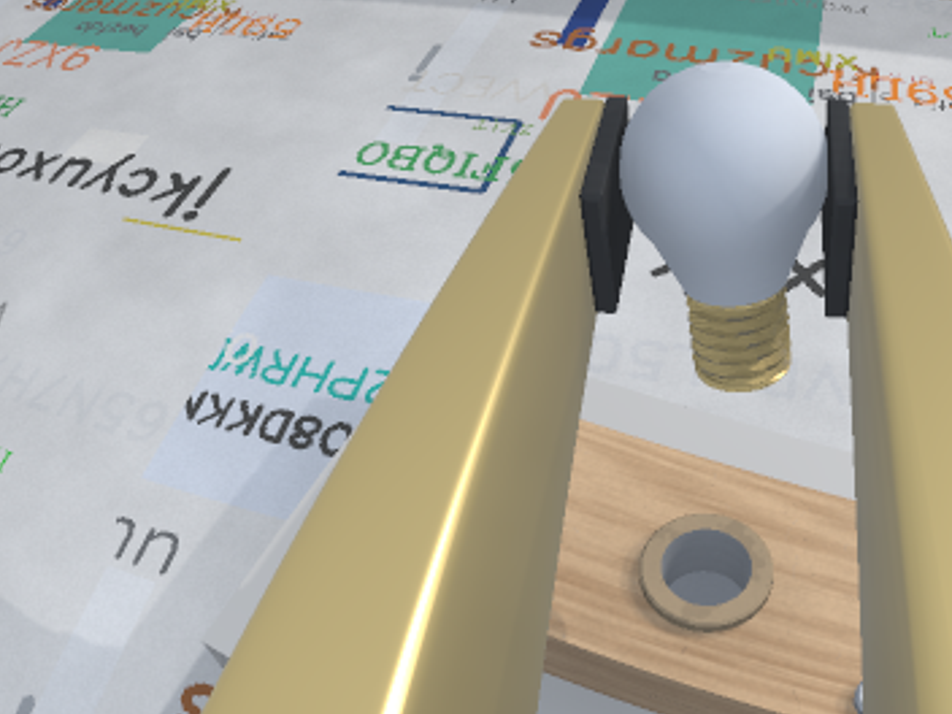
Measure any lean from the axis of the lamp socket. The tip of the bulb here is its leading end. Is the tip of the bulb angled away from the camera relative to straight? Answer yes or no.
no

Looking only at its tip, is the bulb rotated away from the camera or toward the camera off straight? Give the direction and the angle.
Toward the camera, 13°

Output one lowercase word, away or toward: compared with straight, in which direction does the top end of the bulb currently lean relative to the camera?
away

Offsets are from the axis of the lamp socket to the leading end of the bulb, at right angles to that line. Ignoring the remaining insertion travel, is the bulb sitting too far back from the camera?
Yes.

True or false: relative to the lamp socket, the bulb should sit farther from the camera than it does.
False

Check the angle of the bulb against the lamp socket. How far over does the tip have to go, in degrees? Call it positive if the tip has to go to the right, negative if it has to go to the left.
-8°

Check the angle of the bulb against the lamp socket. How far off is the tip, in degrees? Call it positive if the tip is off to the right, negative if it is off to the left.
+8°

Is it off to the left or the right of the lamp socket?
right
